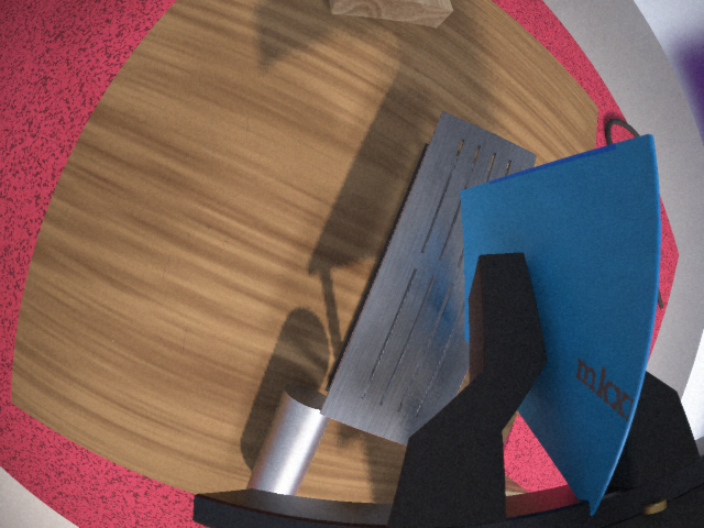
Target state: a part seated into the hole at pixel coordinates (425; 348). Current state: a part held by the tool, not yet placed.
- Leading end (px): [465, 267]
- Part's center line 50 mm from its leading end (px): [527, 300]
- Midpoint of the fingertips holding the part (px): [519, 276]
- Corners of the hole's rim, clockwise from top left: [449, 285], [452, 286], [400, 409], [397, 408]
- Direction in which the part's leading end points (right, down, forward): [0.04, -0.14, 0.99]
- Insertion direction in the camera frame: [0.01, 0.09, 1.00]
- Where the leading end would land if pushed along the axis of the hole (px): [457, 269]
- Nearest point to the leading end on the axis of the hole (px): [431, 353]
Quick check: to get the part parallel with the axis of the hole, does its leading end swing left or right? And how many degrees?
Left, 1°
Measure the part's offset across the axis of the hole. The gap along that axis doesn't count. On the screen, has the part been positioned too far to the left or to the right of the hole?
It has been positioned too far to the right.
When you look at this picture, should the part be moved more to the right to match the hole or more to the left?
left
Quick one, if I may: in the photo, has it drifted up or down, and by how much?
Up, 30.3 mm
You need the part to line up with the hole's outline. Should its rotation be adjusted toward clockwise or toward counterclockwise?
It should be adjusted toward clockwise.
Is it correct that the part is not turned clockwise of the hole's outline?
Yes
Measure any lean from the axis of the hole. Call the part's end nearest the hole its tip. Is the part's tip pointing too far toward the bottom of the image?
No
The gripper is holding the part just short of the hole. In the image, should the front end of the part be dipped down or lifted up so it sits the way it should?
down
